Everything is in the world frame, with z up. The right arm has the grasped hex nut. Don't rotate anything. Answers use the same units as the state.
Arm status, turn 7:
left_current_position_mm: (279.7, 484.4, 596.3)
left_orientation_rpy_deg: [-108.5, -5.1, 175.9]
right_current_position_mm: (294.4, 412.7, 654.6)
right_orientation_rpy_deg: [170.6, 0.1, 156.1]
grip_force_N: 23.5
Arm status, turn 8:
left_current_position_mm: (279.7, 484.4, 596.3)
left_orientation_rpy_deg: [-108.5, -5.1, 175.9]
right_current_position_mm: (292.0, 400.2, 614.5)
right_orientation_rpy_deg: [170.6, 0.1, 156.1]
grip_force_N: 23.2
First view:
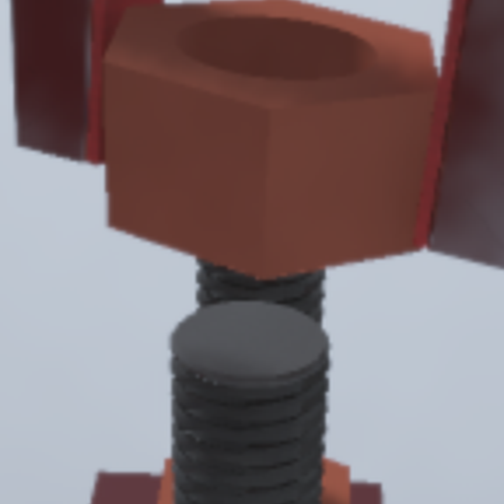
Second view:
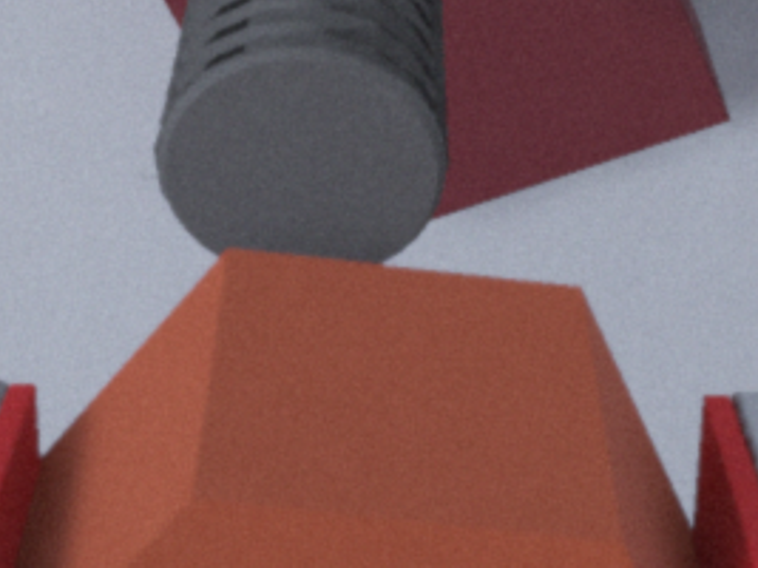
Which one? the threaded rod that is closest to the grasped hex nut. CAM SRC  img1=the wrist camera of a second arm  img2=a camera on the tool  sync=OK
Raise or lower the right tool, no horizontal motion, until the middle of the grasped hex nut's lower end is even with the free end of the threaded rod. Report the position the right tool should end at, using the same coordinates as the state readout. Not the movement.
(292.0, 400.2, 593.7)

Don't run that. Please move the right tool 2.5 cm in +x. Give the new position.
(317.0, 400.2, 614.5)

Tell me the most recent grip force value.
23.2 N
